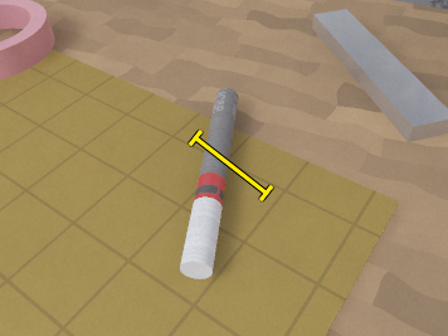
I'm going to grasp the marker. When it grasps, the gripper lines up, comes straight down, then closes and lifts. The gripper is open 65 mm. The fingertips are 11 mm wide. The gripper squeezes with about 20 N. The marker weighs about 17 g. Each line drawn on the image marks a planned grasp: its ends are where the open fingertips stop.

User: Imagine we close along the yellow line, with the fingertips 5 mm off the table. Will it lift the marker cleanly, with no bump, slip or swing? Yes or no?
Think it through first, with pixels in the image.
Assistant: Open fingertips: (195, 137) and (266, 193)
Way in: clear.
The fingers overlap it by 11 mm from their tips.
Width at the pads: 27 mm
Once gripped, the pads press on it head-on.
Weight: about 17 g
Center of mass: (214, 167), 14 mm horizontally from the middle of where it's gripped
The pads can hold that.
Answer: Yes
